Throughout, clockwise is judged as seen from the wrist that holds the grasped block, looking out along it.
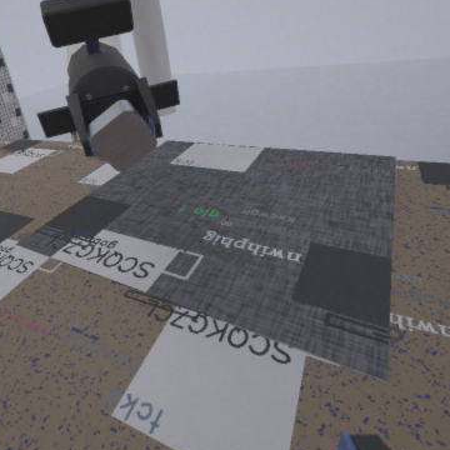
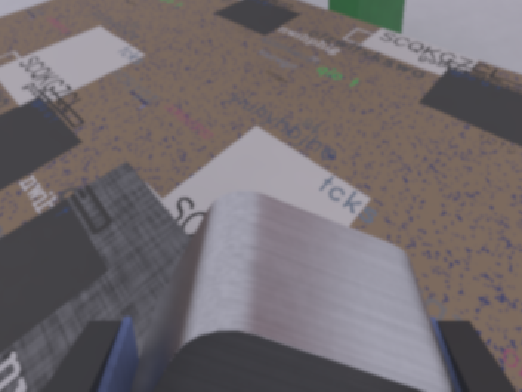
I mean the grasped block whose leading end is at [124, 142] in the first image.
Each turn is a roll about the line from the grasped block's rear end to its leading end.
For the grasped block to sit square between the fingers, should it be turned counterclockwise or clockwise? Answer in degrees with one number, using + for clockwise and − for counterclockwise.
-26
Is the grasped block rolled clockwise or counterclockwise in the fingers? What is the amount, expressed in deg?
26° clockwise
